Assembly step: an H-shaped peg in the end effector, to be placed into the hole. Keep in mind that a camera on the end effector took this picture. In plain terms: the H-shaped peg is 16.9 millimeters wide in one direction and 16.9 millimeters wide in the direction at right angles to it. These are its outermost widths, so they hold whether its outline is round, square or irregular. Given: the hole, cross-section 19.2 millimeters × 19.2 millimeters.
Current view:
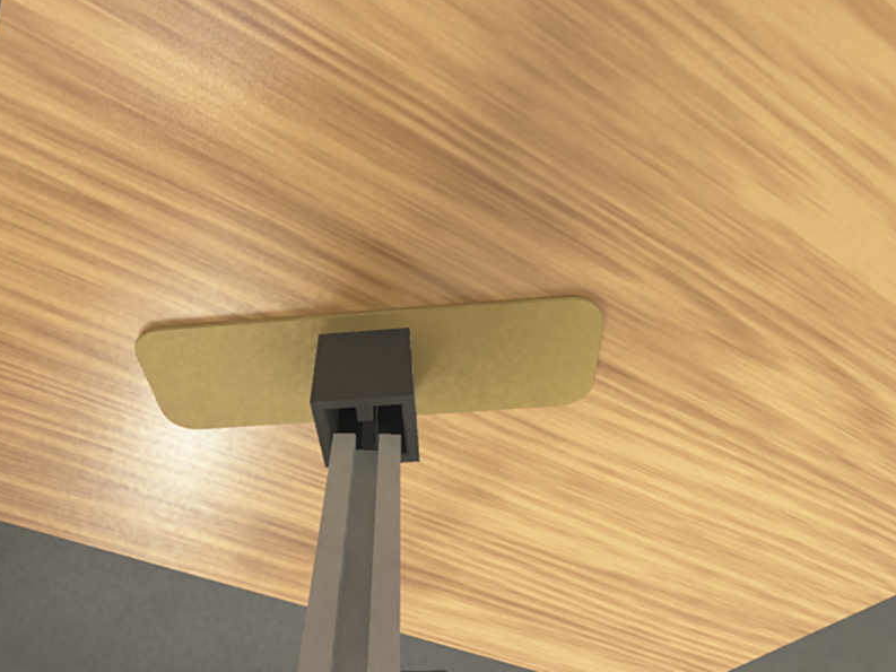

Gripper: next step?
Swing the H-shaped peg's back end 2° to the right and 8° away from the viewer, pivoting on its leading end. Twist it 5° anticlockwise, as seen from its back end. Shift the H-shaped peg 0.0056 m toward the viewer. Then slide it straight in.
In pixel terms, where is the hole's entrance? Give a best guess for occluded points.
(367, 433)
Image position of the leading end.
(367, 459)
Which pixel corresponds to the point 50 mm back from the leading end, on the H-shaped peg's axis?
(352, 667)
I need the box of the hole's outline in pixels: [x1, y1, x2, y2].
[325, 406, 406, 458]
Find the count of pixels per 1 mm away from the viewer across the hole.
2.6
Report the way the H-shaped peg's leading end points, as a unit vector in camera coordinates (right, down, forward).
[0.04, -0.43, 0.90]
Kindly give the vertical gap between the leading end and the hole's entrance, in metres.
0.0038 m
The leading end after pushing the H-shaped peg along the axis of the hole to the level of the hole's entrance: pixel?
(368, 447)
